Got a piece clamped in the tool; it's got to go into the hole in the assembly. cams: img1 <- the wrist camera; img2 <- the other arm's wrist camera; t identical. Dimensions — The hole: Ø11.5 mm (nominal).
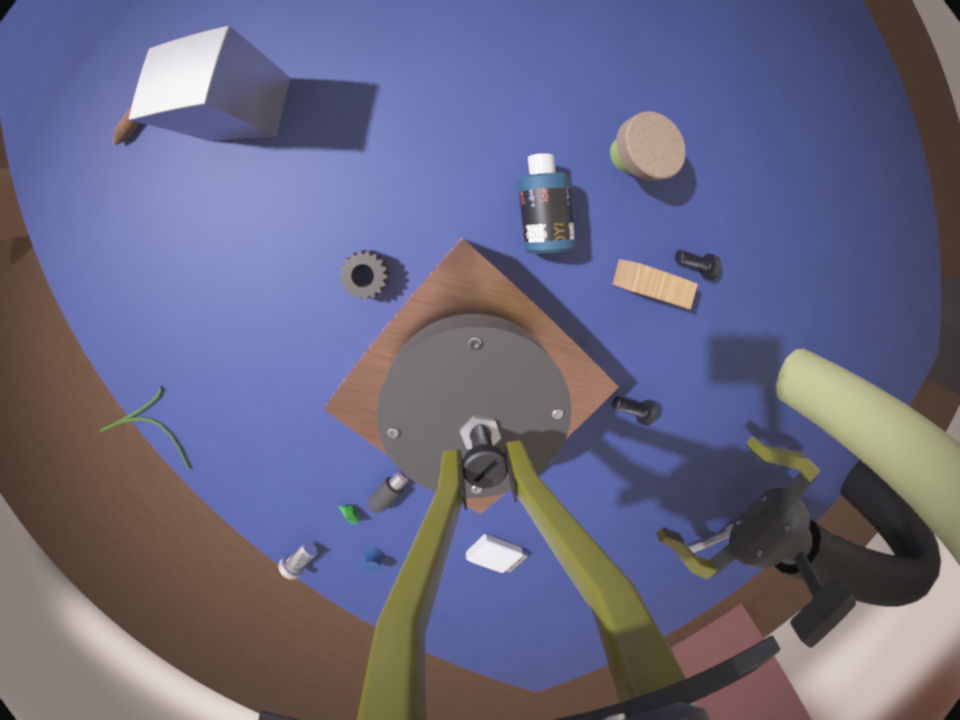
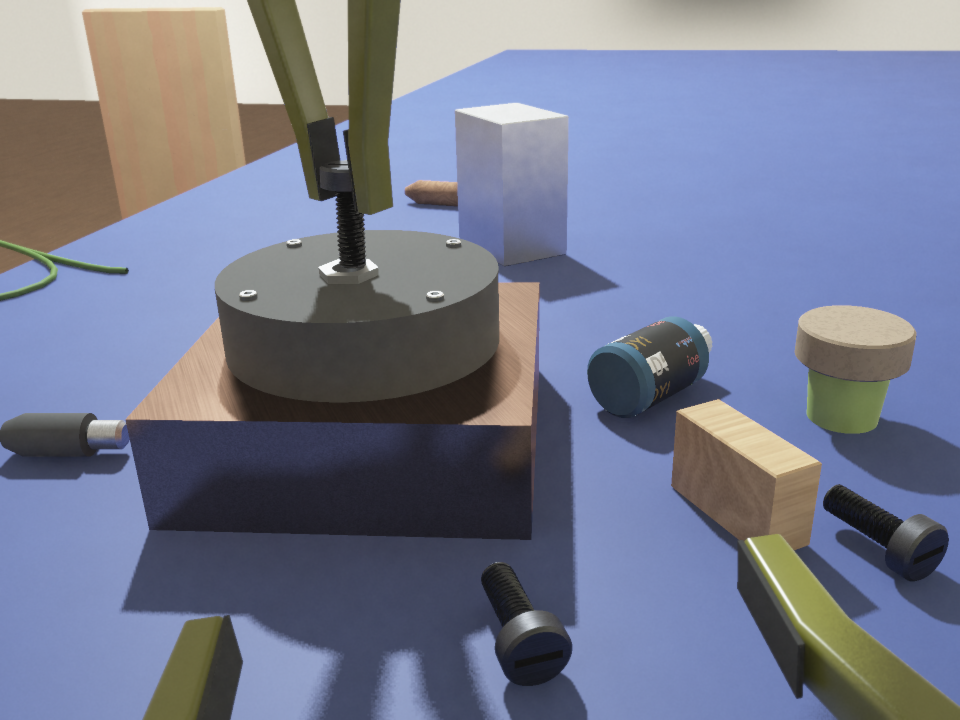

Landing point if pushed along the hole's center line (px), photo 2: [352, 265]
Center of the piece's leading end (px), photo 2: [352, 264]
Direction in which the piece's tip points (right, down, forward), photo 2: [0.00, 0.92, 0.39]
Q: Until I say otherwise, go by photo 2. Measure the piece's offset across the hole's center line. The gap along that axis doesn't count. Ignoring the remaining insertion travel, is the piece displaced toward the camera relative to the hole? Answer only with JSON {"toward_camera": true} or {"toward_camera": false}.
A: {"toward_camera": false}
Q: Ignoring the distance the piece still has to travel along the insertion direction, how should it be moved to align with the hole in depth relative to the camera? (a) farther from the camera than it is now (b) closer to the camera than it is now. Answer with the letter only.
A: b
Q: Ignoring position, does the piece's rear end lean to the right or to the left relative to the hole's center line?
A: Right
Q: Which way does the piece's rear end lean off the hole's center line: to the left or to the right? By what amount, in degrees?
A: Right, 2°
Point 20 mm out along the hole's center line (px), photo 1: [484, 458]
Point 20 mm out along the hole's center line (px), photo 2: [343, 211]
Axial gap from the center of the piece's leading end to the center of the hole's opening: 0 mm
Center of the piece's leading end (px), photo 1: [480, 432]
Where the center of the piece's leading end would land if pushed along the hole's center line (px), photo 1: [480, 432]
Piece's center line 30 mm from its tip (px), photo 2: [348, 179]
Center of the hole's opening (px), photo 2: [348, 267]
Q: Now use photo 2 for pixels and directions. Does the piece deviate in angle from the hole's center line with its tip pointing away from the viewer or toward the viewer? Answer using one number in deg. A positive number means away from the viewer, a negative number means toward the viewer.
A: -2
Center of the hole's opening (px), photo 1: [480, 435]
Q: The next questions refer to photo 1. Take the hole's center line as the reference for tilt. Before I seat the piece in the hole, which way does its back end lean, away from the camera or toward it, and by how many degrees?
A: Toward the camera, by 3 degrees.
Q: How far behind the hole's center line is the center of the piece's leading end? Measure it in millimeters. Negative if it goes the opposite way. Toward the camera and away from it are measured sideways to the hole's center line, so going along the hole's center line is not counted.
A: -2
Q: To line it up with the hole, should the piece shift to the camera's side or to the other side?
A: the other side
